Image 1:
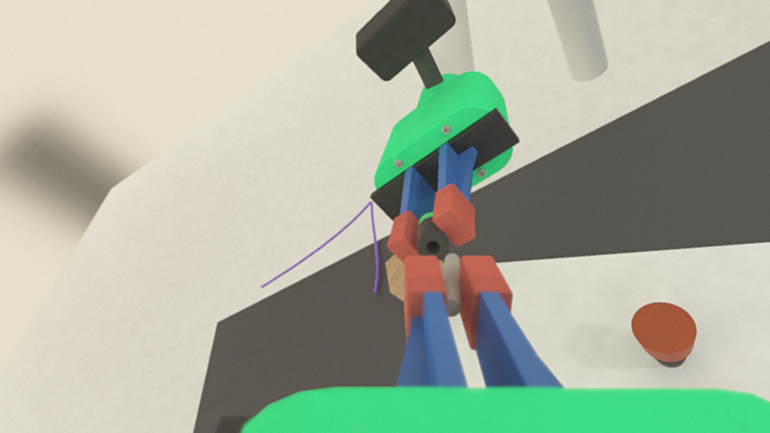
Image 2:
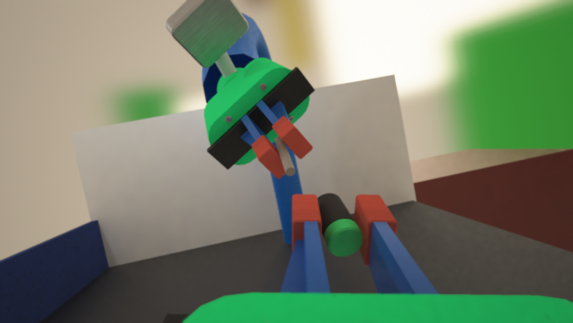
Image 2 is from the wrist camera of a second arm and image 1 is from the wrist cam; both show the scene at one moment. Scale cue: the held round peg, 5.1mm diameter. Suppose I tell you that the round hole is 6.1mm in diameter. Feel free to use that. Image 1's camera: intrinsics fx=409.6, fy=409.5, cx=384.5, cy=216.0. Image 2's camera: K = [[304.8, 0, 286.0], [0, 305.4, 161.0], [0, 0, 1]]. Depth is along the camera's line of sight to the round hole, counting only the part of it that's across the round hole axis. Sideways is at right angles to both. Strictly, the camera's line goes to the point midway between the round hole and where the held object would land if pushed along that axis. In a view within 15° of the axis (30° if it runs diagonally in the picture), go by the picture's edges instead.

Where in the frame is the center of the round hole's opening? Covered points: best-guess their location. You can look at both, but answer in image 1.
(433, 247)
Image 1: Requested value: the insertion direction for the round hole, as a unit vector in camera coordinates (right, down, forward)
[0.10, -0.37, 0.92]
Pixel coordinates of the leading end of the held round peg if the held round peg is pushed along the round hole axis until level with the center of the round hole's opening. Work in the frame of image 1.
(448, 228)
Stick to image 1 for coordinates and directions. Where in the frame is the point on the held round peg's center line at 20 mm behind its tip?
(451, 285)
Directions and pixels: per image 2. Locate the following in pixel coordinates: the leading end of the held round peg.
(290, 171)
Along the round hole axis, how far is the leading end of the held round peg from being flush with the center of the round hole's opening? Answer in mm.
27.9 mm
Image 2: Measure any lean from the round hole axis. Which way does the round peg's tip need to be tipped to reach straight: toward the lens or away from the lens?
Toward the lens, by 6°.
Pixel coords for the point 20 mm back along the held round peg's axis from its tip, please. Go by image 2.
(283, 151)
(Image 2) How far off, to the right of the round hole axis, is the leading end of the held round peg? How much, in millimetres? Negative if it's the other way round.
-8.3
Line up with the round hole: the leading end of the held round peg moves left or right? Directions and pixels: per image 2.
Right
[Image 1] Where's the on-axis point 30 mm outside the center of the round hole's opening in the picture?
(433, 285)
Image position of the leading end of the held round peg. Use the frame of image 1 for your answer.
(452, 260)
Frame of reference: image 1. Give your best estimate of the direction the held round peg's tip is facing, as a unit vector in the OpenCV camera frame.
[0.17, -0.28, 0.94]
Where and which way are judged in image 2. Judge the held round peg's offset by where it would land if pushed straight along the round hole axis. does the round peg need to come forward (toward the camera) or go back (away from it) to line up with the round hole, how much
back, 7.1 mm
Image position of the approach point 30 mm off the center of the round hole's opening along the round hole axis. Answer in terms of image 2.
(309, 173)
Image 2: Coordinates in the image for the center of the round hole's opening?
(326, 206)
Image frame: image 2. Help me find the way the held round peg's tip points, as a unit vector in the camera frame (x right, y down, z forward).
[0.19, 0.53, -0.83]
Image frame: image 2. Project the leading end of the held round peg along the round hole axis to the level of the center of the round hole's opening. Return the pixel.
(303, 202)
